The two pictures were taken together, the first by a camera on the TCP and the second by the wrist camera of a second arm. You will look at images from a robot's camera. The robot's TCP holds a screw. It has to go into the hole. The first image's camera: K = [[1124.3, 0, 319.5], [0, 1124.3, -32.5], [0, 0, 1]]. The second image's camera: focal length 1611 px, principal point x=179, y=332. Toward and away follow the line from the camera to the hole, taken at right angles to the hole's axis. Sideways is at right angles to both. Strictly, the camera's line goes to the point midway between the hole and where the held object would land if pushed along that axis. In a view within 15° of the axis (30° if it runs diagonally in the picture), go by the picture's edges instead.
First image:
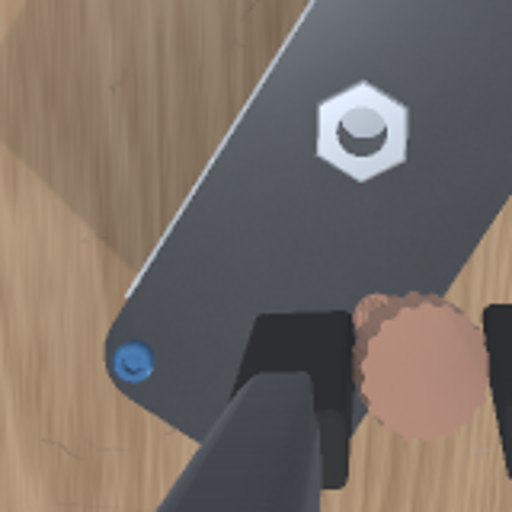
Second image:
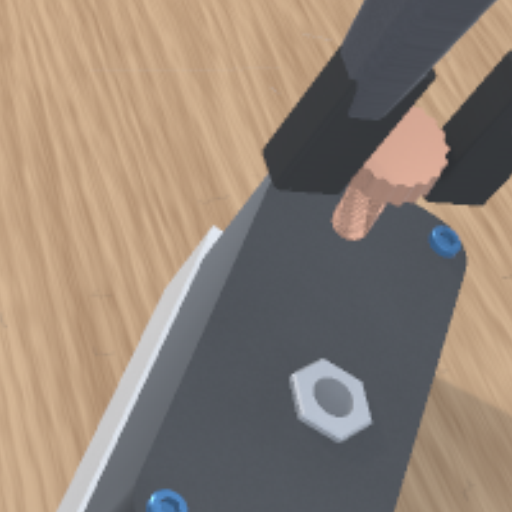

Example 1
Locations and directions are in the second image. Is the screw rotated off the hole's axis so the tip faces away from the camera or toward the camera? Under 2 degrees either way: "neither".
away
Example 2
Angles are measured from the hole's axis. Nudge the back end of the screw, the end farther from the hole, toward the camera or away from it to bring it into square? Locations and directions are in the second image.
Away from it
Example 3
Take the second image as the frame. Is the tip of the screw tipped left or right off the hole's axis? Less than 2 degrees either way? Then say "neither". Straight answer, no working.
right
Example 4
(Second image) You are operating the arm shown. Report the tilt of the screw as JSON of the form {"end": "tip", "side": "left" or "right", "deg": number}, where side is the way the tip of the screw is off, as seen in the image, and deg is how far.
{"end": "tip", "side": "right", "deg": 5.1}
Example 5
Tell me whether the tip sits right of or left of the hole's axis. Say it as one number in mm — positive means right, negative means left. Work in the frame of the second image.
-15.8
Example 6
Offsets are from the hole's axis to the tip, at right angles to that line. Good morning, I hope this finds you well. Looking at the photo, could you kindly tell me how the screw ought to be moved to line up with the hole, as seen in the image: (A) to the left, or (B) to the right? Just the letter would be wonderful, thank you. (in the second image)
B
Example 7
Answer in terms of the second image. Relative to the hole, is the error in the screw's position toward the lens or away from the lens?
Away from the lens
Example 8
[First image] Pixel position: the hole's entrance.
x=361, y=132
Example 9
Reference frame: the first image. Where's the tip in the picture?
x=376, y=316
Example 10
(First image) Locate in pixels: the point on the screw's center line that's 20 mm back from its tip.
x=420, y=365
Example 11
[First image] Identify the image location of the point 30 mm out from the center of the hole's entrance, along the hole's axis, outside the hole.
x=355, y=187
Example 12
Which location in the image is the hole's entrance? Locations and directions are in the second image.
x=333, y=397
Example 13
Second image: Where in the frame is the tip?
x=350, y=224
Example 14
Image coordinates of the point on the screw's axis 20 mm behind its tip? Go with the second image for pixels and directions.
x=393, y=151
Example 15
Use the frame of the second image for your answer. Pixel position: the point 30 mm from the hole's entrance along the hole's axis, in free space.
x=440, y=288
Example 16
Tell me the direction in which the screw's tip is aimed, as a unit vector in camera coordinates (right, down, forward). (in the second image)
[-0.21, 0.44, 0.87]
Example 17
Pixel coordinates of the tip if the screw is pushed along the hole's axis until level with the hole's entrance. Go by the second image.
x=292, y=290
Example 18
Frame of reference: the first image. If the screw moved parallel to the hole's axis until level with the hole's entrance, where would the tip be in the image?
x=377, y=268
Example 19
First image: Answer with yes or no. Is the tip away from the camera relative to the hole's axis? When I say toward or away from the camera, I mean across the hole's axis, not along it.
yes
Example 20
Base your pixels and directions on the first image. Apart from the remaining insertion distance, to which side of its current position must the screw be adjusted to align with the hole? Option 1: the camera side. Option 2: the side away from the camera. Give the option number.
1
